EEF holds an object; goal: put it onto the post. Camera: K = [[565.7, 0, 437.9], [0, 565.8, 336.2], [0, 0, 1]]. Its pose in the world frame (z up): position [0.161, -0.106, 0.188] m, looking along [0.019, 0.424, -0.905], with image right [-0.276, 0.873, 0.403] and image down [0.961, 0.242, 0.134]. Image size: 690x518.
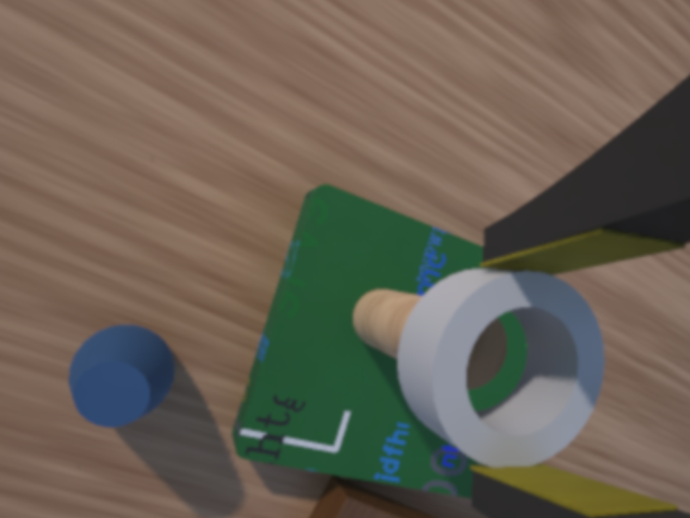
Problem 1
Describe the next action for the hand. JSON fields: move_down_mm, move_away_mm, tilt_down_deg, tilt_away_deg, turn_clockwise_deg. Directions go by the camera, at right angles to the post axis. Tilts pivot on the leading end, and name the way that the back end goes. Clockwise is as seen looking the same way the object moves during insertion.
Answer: {"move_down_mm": -1.0, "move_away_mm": -0.2, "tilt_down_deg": 0, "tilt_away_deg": 0, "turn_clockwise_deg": 0}
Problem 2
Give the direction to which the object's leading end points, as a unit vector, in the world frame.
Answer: [0.00, 0.00, -1.00]
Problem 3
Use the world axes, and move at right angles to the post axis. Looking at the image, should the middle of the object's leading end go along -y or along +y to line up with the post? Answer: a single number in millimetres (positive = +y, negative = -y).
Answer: -0.2
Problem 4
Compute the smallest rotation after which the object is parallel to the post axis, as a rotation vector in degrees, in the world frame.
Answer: [0, 0, 0]
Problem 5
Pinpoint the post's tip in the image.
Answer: (470, 348)
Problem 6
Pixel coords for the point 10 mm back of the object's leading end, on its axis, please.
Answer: (502, 364)
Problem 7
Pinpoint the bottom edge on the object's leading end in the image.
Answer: (450, 437)
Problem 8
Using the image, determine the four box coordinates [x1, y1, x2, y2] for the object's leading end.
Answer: [397, 269, 551, 439]
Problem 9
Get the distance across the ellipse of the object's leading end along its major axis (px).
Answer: 173 px
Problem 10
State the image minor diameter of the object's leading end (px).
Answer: 150 px
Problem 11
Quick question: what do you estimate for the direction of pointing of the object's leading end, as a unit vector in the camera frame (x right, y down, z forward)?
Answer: [-0.40, -0.13, 0.91]
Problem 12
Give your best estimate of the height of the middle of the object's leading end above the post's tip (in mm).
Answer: 4.1 mm
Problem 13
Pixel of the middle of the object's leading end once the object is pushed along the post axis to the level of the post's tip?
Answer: (470, 352)
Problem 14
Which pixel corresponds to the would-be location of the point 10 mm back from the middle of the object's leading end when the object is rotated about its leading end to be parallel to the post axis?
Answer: (502, 364)
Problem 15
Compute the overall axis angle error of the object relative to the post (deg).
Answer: 0°
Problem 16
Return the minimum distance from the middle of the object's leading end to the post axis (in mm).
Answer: 1.0 mm
